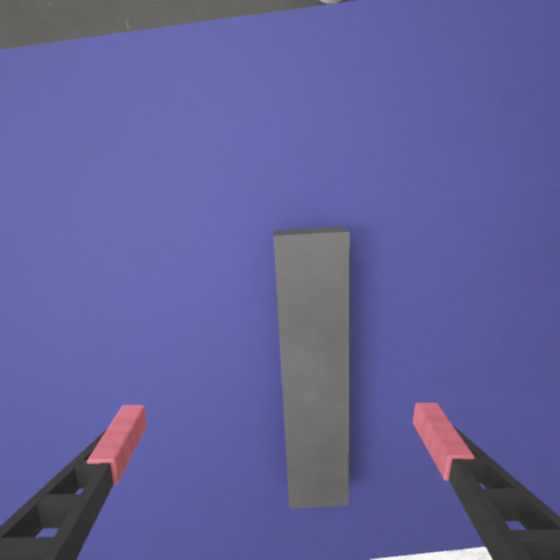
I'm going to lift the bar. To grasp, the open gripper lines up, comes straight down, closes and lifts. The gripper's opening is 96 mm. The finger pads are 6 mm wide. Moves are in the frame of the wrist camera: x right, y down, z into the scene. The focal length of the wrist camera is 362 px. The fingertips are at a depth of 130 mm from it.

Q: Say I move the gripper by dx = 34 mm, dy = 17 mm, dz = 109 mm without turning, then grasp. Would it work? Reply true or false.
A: true

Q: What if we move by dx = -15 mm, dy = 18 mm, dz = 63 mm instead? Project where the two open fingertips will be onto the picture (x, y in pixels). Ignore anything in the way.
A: (162, 405) and (342, 403)

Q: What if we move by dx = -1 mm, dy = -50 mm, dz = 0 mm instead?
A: (144, 275) and (412, 274)
